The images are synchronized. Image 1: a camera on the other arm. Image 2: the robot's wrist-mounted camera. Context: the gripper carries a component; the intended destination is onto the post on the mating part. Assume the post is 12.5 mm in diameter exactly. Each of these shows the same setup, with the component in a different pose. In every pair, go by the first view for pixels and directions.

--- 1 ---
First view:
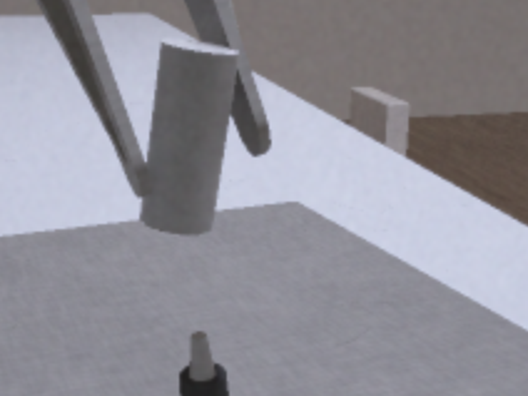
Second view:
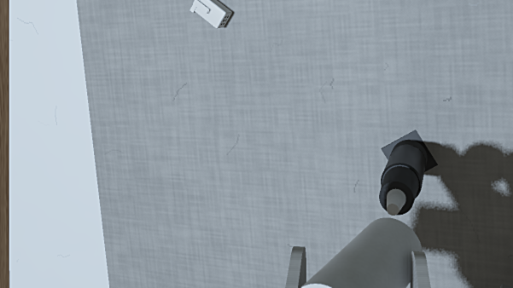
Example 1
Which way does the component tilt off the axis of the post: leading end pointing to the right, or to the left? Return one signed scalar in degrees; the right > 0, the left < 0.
-13
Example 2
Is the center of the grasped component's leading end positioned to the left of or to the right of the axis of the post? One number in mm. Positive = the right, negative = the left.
-2.7
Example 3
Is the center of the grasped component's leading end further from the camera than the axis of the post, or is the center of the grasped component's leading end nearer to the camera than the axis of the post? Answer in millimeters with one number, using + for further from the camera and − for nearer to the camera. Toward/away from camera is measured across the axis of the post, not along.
-1.5
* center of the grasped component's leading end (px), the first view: [176, 223]

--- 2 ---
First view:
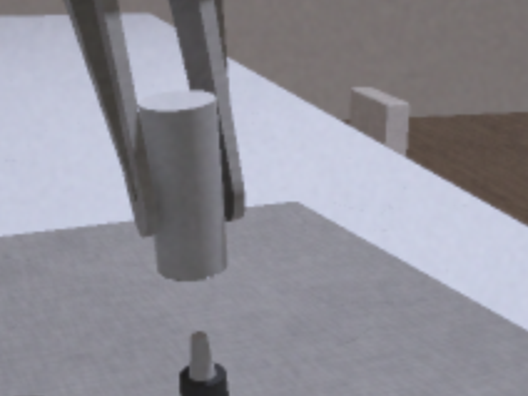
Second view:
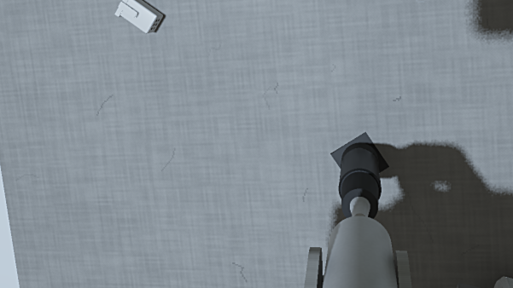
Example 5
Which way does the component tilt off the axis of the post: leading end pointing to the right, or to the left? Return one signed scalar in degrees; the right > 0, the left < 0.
0
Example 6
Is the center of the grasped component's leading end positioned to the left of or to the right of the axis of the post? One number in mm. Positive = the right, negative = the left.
0.0
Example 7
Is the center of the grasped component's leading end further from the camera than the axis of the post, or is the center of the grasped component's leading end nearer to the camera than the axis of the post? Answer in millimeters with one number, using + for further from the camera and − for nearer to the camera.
0.0
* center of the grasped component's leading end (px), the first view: [192, 266]

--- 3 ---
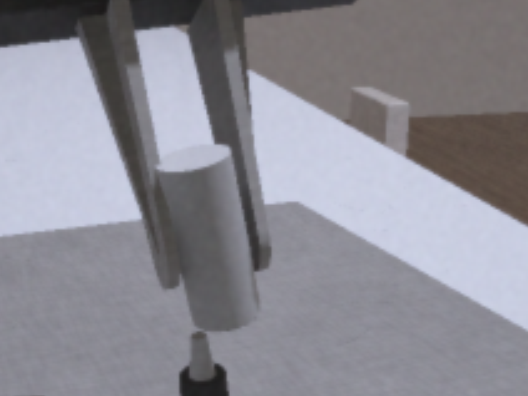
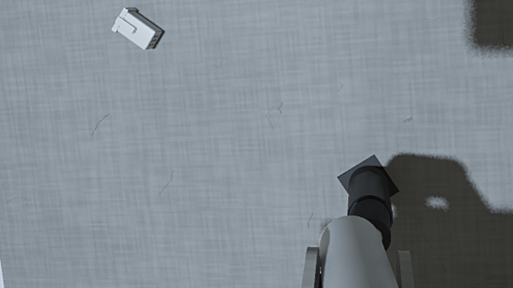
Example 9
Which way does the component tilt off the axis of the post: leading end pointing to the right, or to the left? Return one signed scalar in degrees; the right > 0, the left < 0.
7
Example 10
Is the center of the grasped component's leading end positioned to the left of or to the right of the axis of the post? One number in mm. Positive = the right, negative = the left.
6.8
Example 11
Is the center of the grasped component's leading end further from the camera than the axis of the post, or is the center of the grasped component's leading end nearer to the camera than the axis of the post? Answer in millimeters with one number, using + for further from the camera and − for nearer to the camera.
-2.8
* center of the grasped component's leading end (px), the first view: [226, 314]
